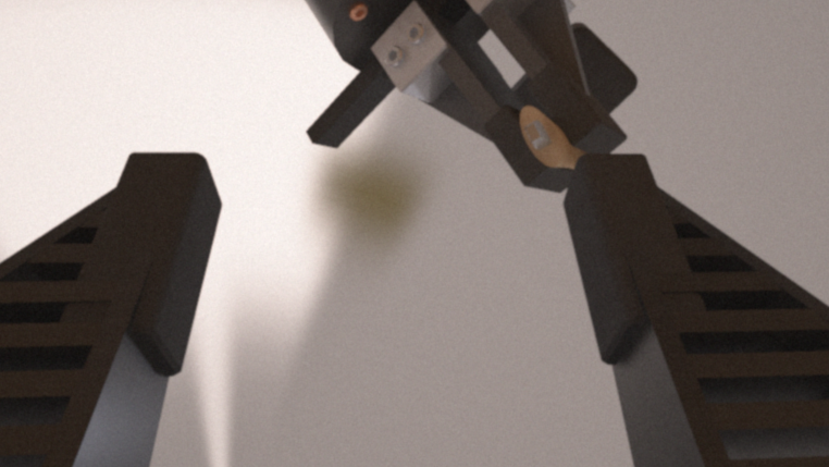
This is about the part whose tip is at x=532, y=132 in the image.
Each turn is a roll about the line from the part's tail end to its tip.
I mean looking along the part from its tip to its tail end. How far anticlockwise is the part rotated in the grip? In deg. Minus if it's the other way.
-8.6
